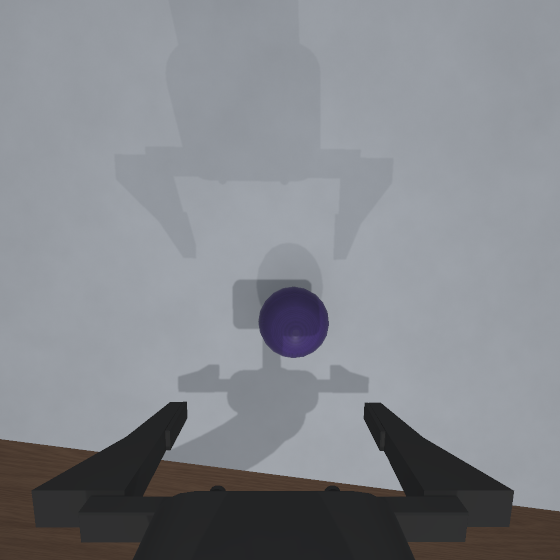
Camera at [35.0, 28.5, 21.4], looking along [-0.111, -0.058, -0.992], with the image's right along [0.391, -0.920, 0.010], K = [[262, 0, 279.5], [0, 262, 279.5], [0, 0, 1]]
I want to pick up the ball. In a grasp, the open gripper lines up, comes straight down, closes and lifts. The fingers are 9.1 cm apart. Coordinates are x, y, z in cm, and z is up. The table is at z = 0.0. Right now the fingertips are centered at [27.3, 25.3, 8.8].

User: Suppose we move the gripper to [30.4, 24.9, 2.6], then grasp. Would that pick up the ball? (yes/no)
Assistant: yes

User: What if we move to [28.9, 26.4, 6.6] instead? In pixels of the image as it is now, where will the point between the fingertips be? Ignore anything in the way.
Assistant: [269, 357]

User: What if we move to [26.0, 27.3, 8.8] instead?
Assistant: [229, 418]
